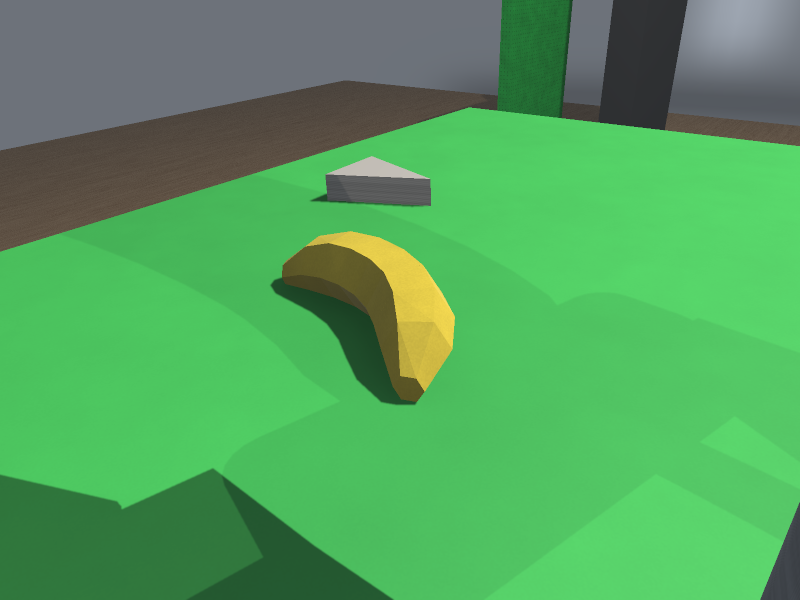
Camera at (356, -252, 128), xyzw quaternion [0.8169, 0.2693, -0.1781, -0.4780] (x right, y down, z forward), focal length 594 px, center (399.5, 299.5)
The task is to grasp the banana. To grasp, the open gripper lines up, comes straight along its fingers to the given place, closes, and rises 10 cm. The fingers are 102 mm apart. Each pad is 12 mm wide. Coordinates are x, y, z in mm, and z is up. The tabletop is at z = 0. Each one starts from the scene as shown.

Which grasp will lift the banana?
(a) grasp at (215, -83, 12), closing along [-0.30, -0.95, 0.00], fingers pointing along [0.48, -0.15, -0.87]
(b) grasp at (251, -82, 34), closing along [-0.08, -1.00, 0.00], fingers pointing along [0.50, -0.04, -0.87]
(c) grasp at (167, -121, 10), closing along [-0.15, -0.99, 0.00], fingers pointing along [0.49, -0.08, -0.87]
(a)

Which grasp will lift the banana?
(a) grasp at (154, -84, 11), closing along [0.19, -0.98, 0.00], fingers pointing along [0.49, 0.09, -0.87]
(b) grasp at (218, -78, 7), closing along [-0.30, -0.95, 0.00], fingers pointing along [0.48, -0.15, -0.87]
(b)

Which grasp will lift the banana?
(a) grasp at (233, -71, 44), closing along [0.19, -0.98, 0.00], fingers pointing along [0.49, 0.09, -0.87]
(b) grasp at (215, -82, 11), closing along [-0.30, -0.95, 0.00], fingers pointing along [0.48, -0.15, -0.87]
(b)
